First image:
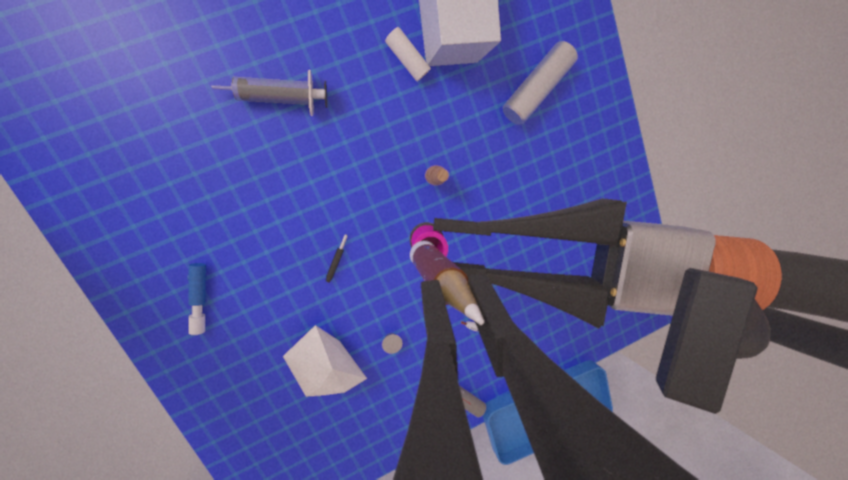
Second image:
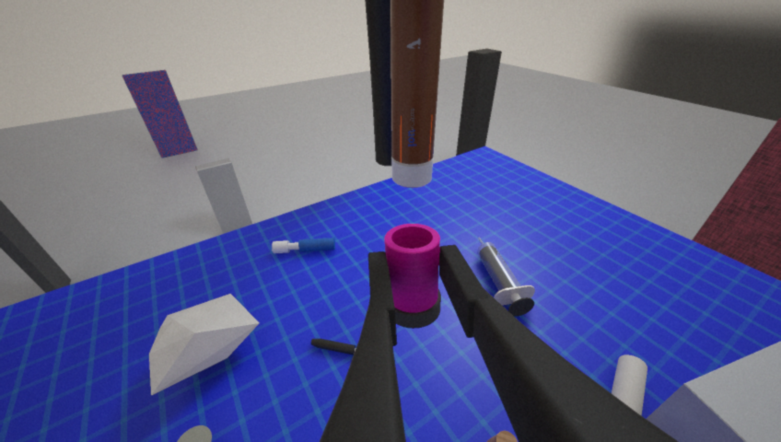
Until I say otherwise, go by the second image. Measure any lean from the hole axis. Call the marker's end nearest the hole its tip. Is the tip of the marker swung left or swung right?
It's swung left.
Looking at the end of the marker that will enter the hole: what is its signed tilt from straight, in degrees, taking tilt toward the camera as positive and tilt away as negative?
-6°
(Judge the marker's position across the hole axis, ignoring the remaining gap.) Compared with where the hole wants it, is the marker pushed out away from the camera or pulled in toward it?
Pushed out
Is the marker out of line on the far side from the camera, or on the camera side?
On the far side from the camera, 7.0 mm.
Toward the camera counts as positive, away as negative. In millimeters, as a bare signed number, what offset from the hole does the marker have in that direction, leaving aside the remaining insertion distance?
-7.0
